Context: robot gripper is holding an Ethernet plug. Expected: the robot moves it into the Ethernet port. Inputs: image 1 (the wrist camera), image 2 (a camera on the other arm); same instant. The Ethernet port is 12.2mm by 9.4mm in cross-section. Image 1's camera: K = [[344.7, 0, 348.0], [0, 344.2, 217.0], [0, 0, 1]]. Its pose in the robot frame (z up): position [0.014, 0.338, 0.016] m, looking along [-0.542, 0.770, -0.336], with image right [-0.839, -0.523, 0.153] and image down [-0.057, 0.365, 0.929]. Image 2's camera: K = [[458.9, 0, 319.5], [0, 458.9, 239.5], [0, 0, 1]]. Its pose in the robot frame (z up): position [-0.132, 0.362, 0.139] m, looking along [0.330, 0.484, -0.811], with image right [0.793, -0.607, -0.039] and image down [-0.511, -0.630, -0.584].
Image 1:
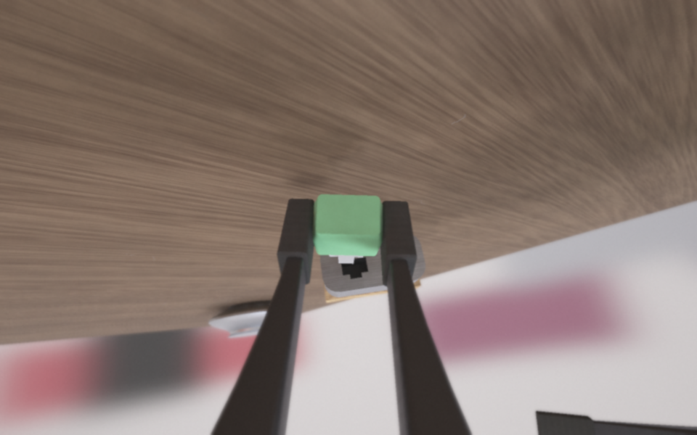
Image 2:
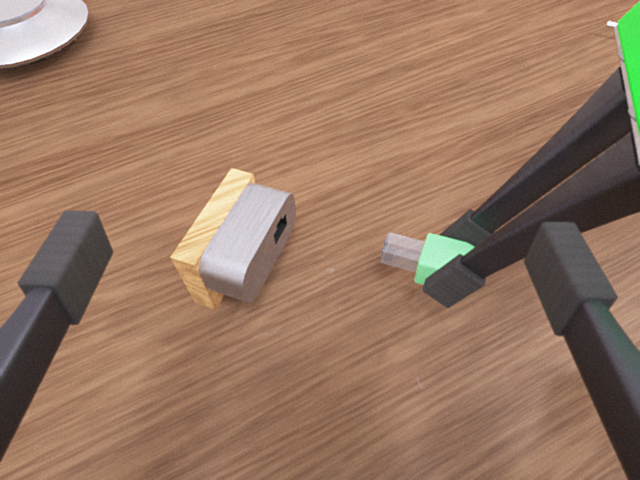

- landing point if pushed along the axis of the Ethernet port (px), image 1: (345, 272)
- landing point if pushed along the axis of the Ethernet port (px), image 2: (284, 218)
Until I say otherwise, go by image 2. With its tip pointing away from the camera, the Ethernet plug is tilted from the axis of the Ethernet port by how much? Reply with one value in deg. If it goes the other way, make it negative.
+2
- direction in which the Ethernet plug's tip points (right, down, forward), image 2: [-0.93, -0.26, 0.27]
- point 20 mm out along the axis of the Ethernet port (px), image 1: (355, 256)
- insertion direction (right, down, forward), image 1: [-0.01, 0.34, 0.94]
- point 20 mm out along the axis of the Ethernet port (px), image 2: (324, 242)
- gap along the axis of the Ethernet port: 45 mm
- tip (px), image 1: (346, 247)
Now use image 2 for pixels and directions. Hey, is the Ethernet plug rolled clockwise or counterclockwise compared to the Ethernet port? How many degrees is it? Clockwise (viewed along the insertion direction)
10 degrees clockwise
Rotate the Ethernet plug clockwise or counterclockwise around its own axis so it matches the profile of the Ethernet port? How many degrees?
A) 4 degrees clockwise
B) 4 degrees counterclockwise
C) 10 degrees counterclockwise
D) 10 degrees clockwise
C
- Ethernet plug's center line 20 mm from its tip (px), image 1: (347, 232)
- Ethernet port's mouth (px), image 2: (280, 229)
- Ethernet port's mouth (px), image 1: (354, 266)
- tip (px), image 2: (384, 247)
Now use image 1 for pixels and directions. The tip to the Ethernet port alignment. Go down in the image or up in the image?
up
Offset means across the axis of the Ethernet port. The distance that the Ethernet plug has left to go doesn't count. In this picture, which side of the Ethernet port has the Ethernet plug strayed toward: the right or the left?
It has strayed toward the left.
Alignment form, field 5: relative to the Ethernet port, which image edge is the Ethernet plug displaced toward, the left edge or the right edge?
Left edge
